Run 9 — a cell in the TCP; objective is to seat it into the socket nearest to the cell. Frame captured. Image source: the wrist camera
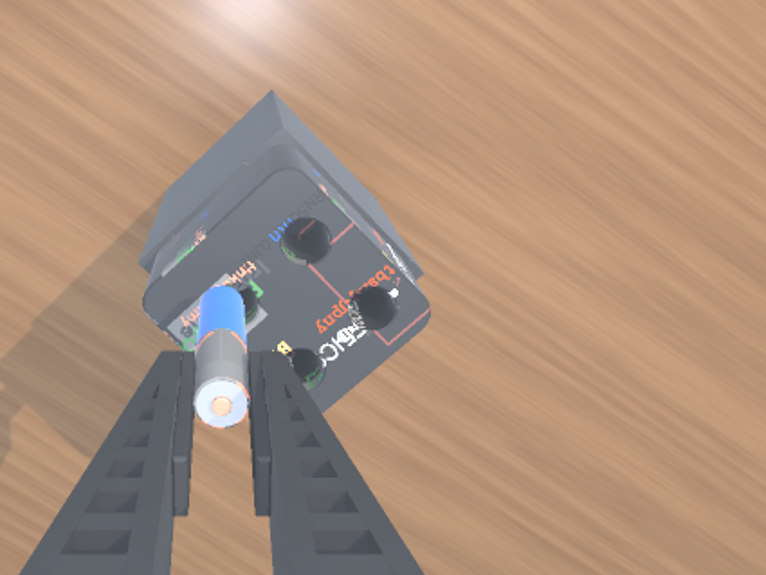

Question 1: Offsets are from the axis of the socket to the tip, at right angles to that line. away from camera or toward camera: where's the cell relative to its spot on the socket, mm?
toward camera, 4.4 mm
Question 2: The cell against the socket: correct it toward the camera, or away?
away
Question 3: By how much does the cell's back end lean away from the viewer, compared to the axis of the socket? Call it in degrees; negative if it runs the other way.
2
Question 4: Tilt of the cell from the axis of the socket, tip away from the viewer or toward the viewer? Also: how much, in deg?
toward, 2°
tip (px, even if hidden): (221, 305)
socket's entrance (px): (234, 306)
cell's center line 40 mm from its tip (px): (221, 392)
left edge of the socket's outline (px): (210, 305)
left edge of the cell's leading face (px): (200, 304)
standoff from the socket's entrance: 10.6 mm
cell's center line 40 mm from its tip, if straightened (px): (216, 387)
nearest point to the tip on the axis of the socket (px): (234, 323)
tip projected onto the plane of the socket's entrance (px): (222, 289)
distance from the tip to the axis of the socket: 5.4 mm
